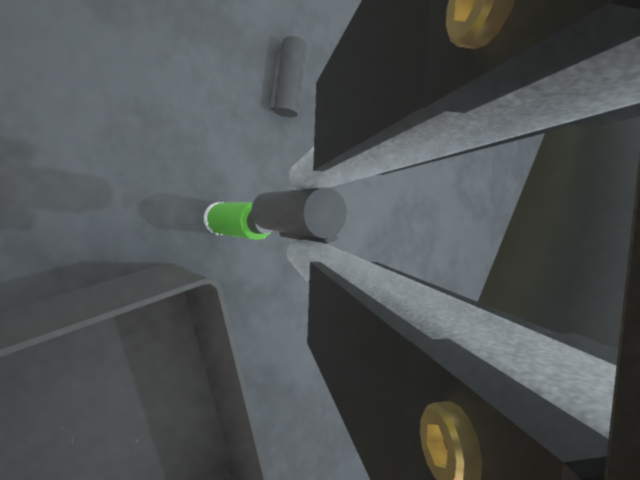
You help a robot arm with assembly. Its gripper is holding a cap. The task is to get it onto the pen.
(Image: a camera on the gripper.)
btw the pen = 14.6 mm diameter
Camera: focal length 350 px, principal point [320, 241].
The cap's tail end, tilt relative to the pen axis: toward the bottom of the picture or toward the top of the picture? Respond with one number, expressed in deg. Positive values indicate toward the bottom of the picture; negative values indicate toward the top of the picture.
1

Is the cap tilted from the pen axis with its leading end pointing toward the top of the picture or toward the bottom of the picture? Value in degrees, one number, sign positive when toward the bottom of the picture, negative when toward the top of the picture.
-1

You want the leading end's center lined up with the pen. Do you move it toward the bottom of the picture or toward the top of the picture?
Down

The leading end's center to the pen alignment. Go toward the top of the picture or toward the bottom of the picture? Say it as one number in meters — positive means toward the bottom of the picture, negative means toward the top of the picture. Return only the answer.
0.005

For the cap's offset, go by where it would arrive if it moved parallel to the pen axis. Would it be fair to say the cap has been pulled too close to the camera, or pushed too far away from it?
pulled

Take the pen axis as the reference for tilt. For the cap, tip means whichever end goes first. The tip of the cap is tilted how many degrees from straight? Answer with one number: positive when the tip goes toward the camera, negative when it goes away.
-8°

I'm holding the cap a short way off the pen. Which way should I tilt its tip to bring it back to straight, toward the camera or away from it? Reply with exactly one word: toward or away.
toward

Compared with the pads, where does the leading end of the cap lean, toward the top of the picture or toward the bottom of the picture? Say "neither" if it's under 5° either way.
neither
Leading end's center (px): [268, 210]
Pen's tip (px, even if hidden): [271, 221]
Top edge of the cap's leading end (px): [269, 192]
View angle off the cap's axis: 23°
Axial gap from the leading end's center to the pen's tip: 0.015 m
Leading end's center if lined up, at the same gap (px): [287, 223]
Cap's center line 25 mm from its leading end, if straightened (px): [299, 211]
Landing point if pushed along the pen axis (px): [253, 210]
